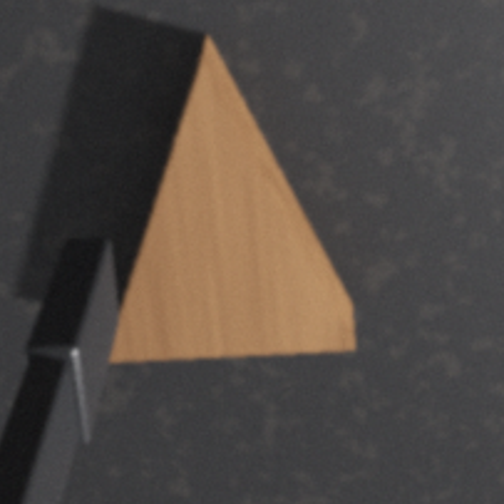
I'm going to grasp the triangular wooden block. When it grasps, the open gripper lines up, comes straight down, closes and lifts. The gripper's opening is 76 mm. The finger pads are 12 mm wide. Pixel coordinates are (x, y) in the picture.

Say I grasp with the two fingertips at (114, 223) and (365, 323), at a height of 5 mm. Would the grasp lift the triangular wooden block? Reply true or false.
true
